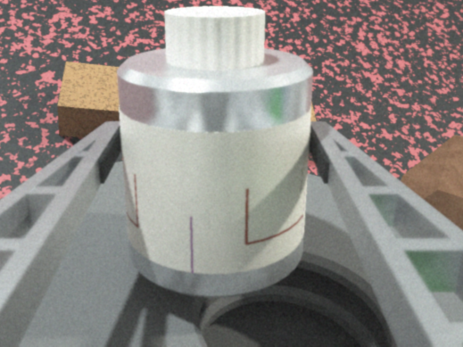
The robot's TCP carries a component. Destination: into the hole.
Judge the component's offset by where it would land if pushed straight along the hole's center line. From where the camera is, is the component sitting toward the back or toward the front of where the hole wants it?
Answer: back

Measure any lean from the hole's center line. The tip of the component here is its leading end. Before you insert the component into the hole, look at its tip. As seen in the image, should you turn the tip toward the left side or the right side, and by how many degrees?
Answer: The left side, 6 degrees

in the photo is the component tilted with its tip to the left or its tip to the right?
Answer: right

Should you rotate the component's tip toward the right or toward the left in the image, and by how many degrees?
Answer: Toward the left, 6°

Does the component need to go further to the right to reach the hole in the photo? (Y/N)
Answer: Y

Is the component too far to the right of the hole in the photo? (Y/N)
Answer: N

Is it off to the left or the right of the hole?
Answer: left

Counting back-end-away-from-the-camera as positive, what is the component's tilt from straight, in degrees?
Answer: 5 degrees

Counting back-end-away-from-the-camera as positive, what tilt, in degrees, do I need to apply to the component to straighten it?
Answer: -5 degrees
